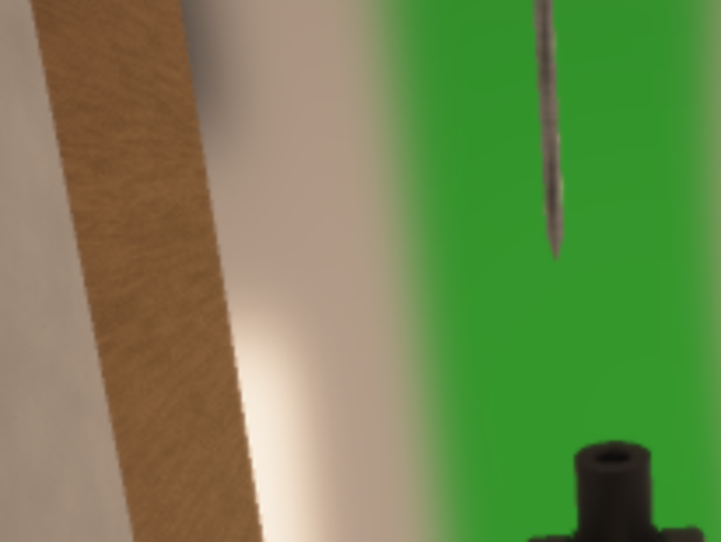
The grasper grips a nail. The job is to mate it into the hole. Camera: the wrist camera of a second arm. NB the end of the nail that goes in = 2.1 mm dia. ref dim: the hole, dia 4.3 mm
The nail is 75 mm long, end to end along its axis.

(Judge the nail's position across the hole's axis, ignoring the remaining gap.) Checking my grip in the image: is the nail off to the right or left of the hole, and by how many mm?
Left, 5.9 mm
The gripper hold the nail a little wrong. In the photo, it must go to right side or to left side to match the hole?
Right side
